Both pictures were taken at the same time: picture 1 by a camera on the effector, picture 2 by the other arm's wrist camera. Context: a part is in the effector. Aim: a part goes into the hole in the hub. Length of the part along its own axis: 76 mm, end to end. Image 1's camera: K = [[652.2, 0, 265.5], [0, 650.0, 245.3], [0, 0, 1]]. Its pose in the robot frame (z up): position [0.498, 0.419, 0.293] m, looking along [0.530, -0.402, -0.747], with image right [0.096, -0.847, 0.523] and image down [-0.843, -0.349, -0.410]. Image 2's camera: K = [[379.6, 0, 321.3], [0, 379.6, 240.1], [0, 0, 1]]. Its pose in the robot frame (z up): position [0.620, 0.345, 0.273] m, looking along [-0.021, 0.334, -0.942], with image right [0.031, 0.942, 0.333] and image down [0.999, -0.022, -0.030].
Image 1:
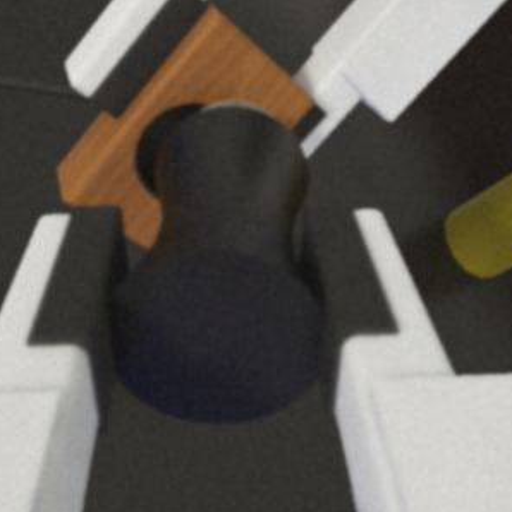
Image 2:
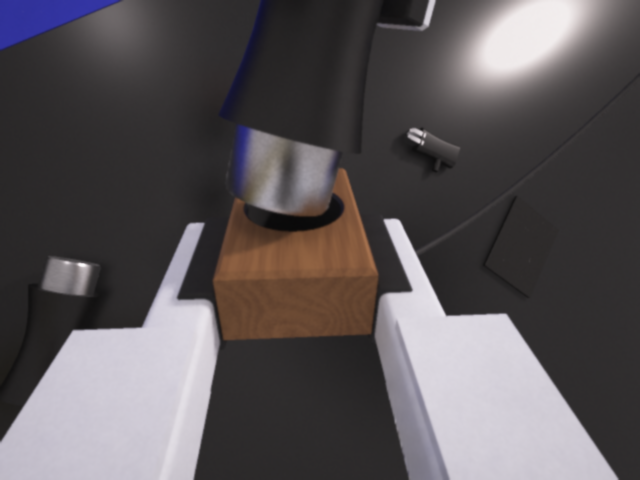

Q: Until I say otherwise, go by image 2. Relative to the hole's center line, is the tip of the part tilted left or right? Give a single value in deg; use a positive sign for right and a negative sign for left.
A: -15
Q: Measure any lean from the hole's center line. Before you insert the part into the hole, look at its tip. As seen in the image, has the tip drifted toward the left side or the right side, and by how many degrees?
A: The left side, 15 degrees
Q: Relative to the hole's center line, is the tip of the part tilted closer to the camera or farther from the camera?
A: closer
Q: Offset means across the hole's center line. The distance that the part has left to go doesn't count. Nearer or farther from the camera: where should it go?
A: farther
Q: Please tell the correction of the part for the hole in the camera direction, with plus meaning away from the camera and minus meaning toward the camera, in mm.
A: +9.6 mm
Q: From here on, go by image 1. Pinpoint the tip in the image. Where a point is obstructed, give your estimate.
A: [235, 149]
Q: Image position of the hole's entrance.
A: [190, 156]
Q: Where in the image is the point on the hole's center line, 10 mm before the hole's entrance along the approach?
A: [200, 173]
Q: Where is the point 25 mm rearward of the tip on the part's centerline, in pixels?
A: [230, 195]
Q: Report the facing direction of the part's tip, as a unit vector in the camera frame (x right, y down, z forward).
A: [0.00, -0.53, 0.85]
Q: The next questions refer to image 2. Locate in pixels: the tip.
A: [276, 198]
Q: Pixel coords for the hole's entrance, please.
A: [294, 205]
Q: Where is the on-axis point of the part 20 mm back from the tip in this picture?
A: [294, 121]
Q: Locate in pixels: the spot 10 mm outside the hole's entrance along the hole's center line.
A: [293, 173]
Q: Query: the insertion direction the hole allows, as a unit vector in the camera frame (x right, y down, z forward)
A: [-0.02, 0.84, 0.55]
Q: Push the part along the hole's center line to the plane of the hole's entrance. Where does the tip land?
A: [278, 222]
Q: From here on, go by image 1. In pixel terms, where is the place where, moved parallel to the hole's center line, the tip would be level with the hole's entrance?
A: [227, 138]
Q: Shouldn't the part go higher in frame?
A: No
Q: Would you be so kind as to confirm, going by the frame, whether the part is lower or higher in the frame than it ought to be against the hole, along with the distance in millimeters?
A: Higher, 3.8 mm
